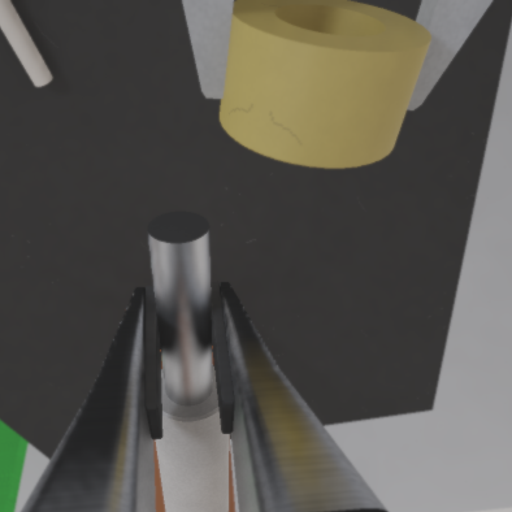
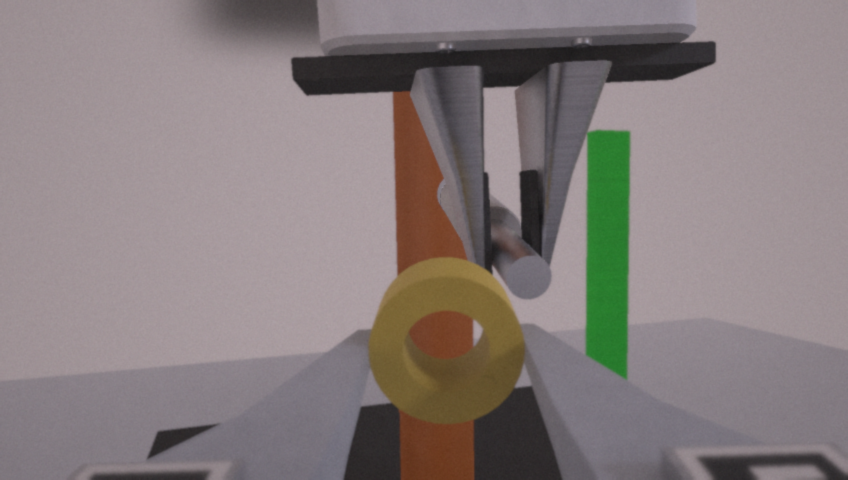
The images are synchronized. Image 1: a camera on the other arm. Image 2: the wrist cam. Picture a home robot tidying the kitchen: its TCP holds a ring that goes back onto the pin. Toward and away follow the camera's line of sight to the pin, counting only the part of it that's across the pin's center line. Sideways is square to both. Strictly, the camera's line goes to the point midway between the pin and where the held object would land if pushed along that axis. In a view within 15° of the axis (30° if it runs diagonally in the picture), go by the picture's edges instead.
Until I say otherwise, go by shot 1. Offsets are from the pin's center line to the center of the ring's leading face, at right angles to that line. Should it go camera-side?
Yes.

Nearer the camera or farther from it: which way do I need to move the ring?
Nearer the camera.

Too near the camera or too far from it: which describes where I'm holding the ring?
Too far from it.

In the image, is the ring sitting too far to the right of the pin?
Yes

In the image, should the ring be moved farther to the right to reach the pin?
No

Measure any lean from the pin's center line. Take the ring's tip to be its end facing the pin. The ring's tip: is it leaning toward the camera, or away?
away

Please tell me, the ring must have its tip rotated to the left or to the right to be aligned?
To the right.
